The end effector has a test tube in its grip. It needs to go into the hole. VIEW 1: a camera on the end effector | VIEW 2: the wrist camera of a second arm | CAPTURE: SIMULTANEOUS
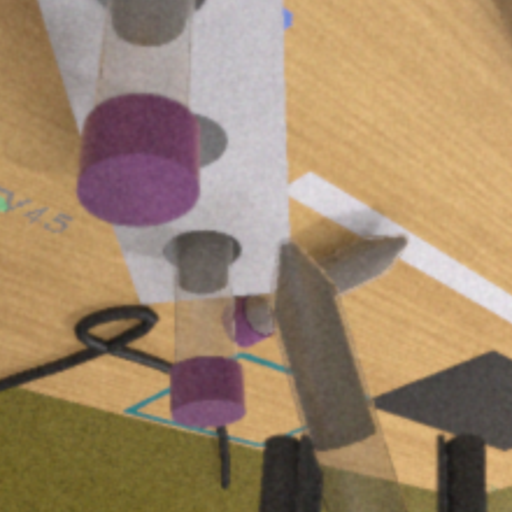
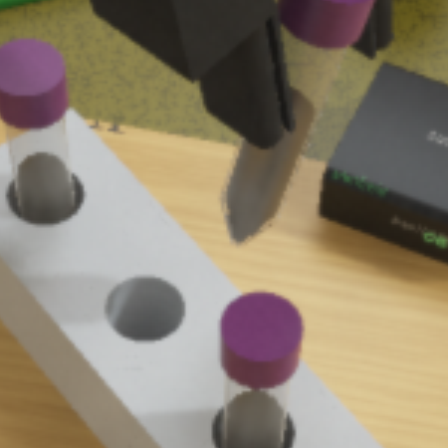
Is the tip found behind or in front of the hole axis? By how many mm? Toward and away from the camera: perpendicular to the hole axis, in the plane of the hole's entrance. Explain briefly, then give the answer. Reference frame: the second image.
The second image: tip at [237, 241], hole at [145, 308]
The first image: tip at [286, 241], hole at [180, 143]
Let g be the gap along the axis, d the offset away from the second image's camera, and s the offset to the right in the second image
s ≈ 16.3 mm
In the second image it looks 10.8 mm out along the axis: 0.58 g + 0.81 d - 0.05 s = 10.8
In the first image it looks 14.6 mm out along the axis: 0.78 g - 0.55 d + 0.3 s = 14.6
Solving: g = 15.0 mm, d = 3.6 mm
So: behind, 3.6 mm

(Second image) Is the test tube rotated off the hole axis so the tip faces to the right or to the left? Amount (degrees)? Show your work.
Tip at [237, 241]
30 mm back along its center line: [283, 113]
If it were straight, that would be at [243, 114]
The difference has a component of 40.6 px to the right
At about 6.58 px/mm, that's 40.6 / 6.58 = 6.2 mm
Its tail end leans asin(6.2 / 30) = 12° that way, so its tip points to the left
So: left, 12 degrees

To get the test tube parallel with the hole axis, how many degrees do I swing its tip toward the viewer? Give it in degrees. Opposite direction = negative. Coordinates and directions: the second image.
-2

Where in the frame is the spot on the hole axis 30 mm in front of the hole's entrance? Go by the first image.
[180, 319]

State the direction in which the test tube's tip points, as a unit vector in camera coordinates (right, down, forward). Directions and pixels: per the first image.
[-0.31, -0.92, 0.24]

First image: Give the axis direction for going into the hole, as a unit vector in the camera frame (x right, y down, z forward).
[-0.15, -0.92, 0.37]

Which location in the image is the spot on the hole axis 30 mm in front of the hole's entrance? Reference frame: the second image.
[138, 197]

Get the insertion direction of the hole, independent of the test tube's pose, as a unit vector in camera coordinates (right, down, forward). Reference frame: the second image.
[-0.06, 0.43, 0.90]

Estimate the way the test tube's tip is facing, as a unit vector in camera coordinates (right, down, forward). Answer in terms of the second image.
[-0.26, 0.45, 0.86]

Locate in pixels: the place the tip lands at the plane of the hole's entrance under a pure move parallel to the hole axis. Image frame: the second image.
[235, 293]

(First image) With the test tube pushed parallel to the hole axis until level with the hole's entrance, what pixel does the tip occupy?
[281, 162]

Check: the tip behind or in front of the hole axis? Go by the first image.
behind
